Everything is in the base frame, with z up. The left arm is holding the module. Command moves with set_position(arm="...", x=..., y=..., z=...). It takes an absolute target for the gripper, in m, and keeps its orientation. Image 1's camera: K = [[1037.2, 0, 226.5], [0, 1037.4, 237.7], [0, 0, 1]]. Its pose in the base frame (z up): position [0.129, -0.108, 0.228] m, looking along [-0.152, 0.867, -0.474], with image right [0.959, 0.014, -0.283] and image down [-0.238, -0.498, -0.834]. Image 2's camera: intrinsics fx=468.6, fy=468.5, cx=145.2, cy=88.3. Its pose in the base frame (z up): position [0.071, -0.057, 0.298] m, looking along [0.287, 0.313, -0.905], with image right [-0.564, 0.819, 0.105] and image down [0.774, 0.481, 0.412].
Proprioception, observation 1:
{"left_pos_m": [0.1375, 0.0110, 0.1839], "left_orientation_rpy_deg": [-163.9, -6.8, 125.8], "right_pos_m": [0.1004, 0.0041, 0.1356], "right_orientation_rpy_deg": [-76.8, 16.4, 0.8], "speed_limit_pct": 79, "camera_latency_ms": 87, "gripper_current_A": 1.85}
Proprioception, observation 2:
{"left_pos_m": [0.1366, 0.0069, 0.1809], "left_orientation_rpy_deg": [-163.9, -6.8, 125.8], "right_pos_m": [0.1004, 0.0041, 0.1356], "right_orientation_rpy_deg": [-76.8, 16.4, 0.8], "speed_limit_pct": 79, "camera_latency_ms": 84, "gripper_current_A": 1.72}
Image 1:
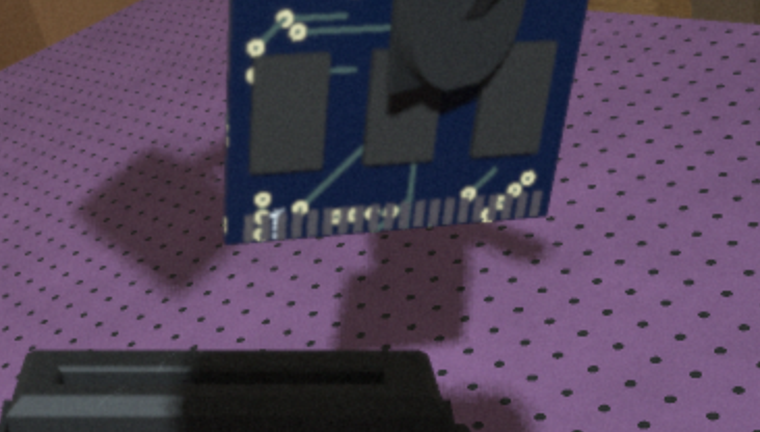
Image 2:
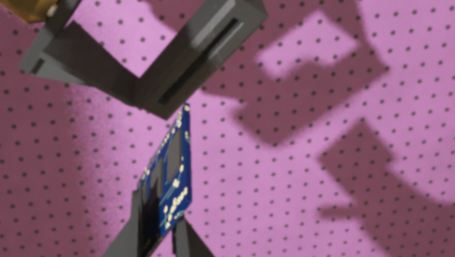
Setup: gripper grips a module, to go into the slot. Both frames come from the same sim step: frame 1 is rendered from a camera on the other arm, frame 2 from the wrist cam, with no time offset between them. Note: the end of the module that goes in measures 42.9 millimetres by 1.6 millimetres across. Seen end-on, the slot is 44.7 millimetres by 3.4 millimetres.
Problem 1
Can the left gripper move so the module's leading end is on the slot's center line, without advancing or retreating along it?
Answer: set_position(arm="left", x=0.1163, y=0.0074, z=0.1868)
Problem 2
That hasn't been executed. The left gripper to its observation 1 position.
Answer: set_position(arm="left", x=0.1375, y=0.0110, z=0.1839)
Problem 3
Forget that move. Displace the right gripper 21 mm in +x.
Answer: set_position(arm="right", x=0.1214, y=0.0041, z=0.1356)
